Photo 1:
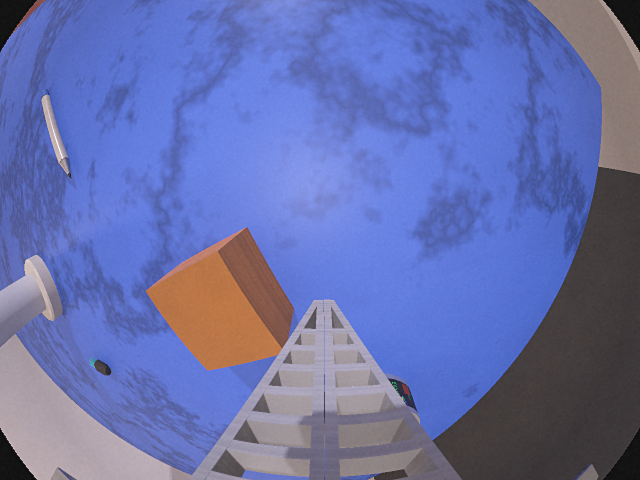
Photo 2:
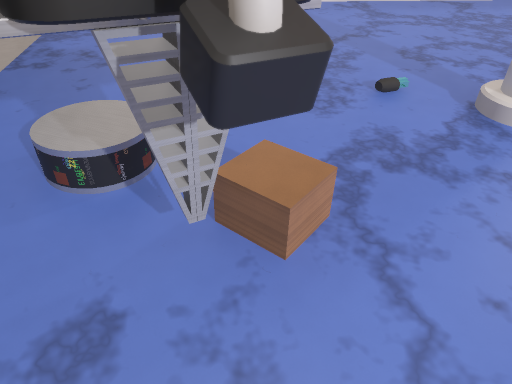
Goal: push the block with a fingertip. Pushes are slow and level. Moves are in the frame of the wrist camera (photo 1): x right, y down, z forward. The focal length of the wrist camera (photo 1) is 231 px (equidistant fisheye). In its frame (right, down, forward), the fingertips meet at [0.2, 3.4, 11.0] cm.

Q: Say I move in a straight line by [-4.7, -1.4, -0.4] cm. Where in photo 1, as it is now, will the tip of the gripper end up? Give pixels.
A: [228, 280]

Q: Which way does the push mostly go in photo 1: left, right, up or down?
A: left

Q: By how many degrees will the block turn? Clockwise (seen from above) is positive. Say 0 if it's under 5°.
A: -17
